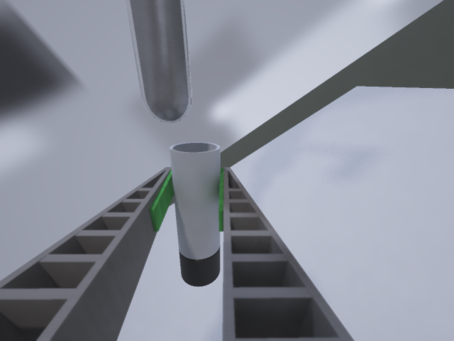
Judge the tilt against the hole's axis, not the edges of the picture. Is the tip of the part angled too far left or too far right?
Too far right
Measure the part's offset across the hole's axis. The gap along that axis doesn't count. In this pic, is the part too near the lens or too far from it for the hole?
Too near
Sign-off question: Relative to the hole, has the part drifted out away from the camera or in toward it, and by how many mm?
In toward the camera, 3.2 mm
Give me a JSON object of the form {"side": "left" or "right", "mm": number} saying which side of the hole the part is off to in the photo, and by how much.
{"side": "left", "mm": 9.9}
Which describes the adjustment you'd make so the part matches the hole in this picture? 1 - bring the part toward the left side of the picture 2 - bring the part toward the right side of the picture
2
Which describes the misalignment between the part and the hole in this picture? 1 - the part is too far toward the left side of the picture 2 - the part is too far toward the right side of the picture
1
